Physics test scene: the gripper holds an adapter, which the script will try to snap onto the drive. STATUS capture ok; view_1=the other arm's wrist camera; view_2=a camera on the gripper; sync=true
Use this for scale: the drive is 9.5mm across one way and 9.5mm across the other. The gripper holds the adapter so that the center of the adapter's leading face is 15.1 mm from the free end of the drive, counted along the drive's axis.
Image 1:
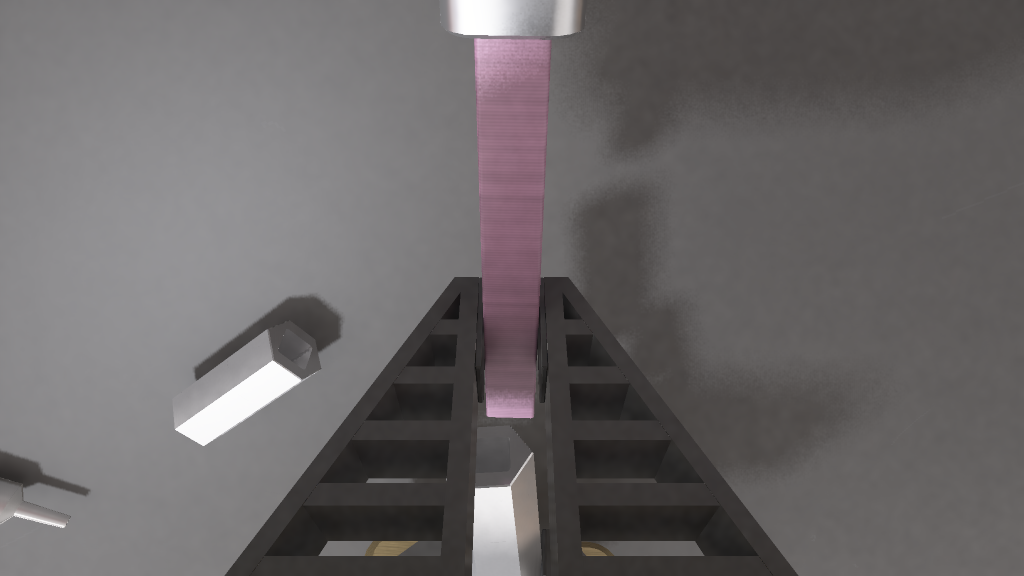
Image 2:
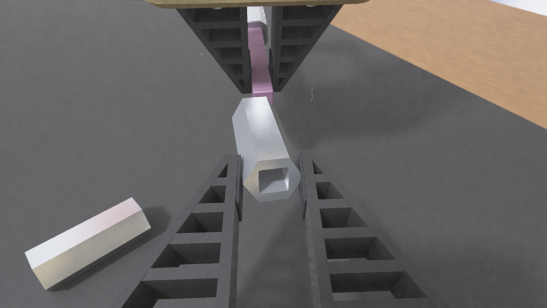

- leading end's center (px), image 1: [487, 454]
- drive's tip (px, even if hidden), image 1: [510, 400]
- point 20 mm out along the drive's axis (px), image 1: [510, 458]
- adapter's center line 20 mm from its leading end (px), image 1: [495, 514]
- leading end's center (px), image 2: [254, 115]
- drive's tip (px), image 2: [263, 100]
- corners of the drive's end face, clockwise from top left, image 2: [254, 93], [272, 91], [272, 106], [255, 108]
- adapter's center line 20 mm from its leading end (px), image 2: [262, 139]
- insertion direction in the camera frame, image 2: [-0.10, -0.68, 0.73]
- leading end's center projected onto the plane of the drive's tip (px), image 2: [252, 96]
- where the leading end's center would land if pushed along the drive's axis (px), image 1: [486, 410]
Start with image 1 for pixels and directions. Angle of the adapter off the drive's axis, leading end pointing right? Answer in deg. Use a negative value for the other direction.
-4
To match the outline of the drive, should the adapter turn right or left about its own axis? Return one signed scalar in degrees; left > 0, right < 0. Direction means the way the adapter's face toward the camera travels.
2
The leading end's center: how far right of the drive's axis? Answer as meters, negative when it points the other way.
-0.0051
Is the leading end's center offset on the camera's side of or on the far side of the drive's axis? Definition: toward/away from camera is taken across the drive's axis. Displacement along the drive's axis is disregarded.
camera's side
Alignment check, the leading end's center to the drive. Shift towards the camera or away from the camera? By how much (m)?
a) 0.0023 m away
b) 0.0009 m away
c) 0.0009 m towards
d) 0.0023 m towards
a
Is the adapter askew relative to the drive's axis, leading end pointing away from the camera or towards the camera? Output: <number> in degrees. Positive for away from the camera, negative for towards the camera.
8
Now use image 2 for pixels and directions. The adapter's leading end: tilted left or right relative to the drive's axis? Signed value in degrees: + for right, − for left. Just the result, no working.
-5
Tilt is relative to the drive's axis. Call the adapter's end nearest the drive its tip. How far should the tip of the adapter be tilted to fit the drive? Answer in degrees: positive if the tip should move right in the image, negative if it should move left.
+5°
